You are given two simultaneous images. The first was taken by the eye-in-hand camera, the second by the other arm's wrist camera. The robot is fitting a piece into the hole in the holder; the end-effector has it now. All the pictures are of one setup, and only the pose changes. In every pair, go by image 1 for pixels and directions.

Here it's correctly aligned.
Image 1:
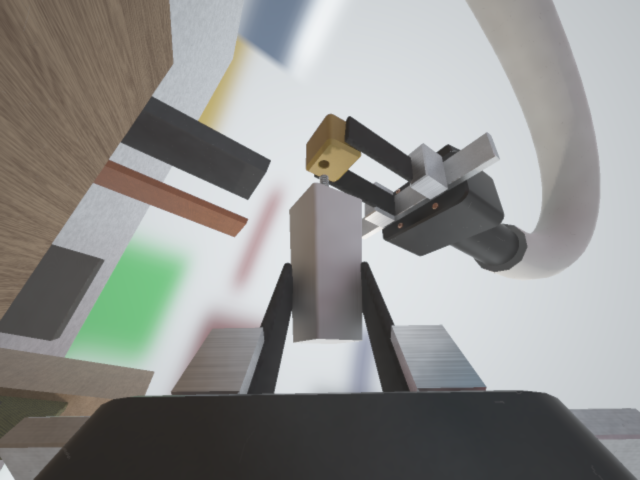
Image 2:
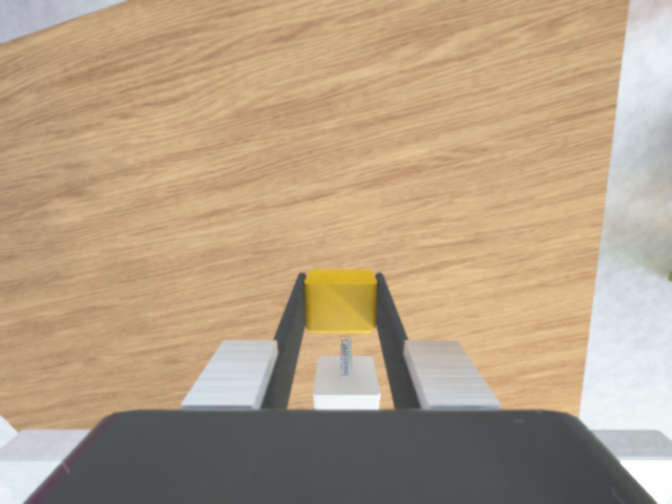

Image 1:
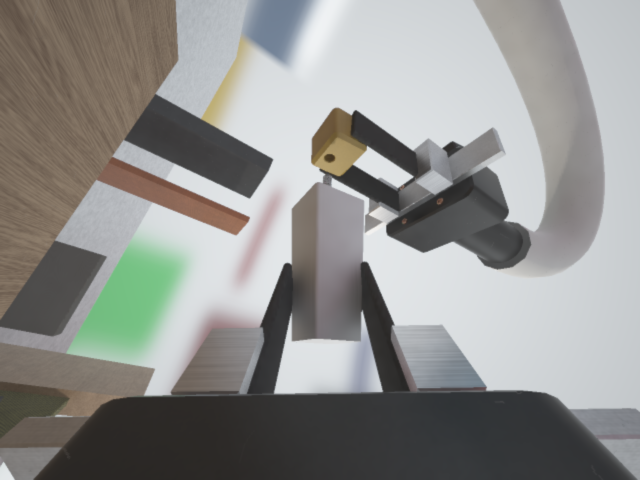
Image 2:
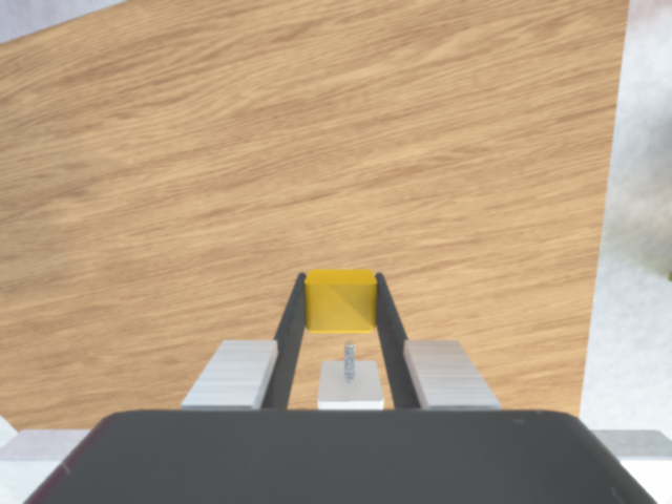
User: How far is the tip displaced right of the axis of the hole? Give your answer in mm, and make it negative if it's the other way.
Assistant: -1.6
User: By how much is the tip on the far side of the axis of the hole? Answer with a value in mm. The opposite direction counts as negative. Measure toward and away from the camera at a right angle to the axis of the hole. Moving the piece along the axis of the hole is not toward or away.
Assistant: 1.1

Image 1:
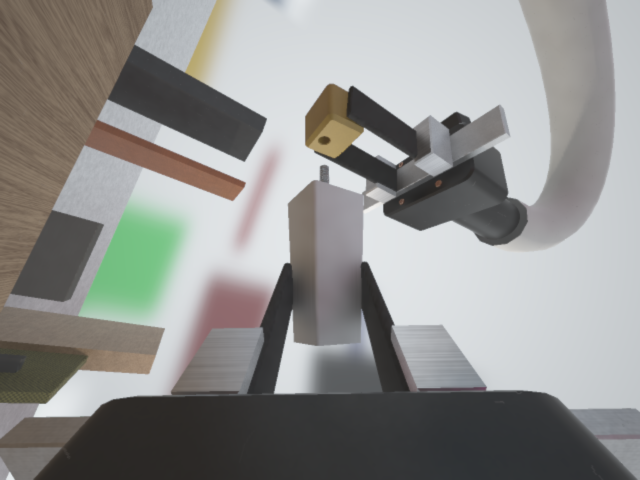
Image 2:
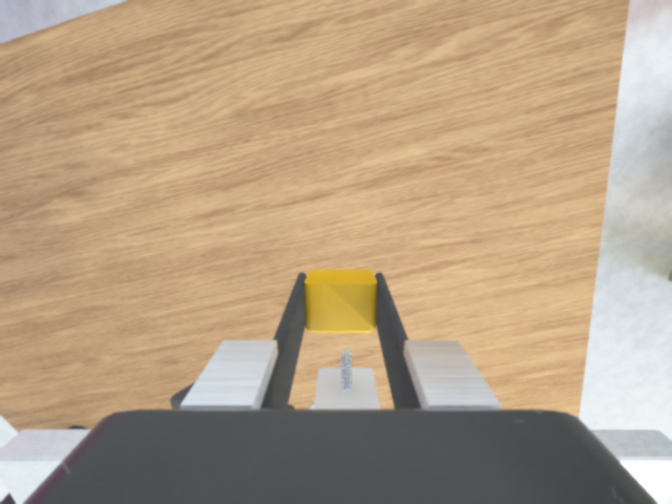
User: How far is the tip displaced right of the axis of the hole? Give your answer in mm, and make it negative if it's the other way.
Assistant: -0.3
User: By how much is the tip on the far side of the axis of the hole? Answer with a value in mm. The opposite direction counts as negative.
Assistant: -0.1

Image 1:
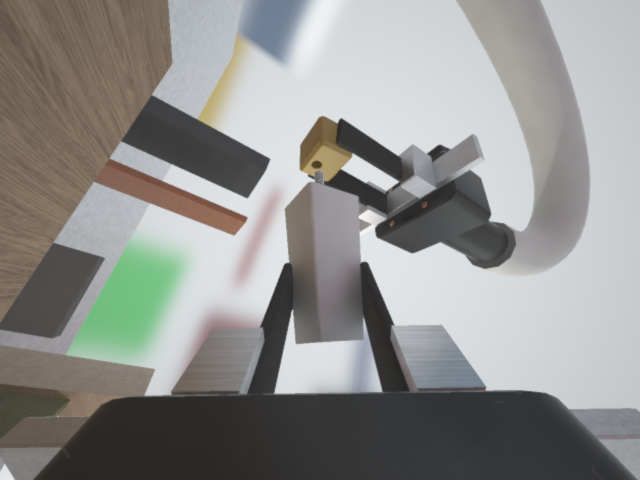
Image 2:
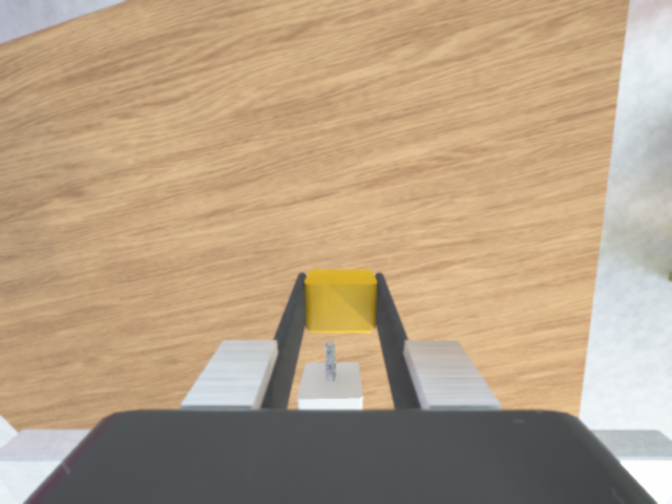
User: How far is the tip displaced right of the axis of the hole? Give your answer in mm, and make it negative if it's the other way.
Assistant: 1.3
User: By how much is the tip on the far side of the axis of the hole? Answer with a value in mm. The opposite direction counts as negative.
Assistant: -9.5
